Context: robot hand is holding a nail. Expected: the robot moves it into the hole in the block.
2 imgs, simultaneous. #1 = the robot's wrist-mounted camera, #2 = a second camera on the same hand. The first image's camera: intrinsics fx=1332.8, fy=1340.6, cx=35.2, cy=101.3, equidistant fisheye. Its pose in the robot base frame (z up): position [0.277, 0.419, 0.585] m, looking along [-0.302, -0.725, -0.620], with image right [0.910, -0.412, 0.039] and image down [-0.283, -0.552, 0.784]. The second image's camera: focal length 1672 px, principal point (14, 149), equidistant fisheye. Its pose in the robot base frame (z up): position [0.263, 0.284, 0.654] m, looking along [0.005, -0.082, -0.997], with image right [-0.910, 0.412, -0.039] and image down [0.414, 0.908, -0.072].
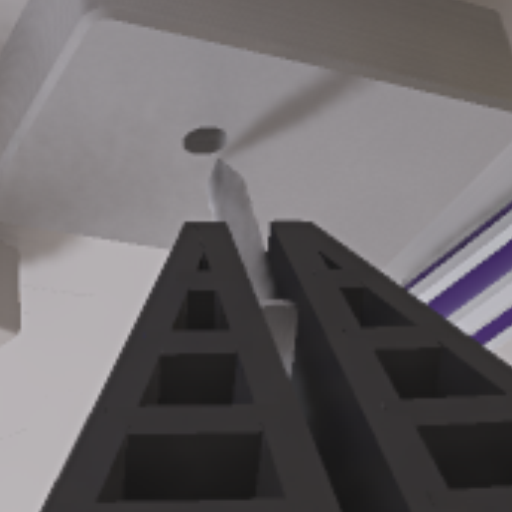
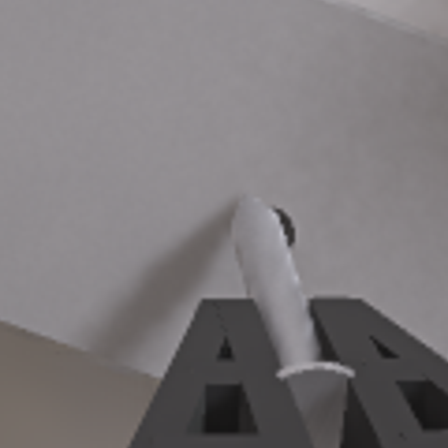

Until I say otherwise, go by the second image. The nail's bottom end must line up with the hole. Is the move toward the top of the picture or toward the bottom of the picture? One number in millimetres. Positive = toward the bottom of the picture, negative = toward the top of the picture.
3.9
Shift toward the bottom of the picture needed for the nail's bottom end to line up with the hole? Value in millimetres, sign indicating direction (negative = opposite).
3.9
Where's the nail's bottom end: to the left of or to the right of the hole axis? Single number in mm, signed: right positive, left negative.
-2.1
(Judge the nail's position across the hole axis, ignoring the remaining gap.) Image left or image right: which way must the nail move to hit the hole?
Image right
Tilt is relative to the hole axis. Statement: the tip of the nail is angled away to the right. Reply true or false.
false
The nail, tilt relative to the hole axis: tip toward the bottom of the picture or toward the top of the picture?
up
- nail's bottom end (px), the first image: (218, 161)
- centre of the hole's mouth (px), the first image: (205, 141)
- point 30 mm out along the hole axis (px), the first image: (234, 358)
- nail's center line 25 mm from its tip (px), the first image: (246, 263)
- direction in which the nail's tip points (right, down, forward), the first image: [0.00, -0.40, 0.92]
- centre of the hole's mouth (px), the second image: (266, 234)
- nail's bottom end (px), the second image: (246, 195)
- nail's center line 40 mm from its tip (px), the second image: (308, 413)
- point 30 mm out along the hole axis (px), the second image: (307, 227)
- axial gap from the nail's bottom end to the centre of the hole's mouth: 0.3 mm
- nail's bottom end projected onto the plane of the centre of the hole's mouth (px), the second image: (245, 195)
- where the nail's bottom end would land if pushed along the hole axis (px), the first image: (218, 159)
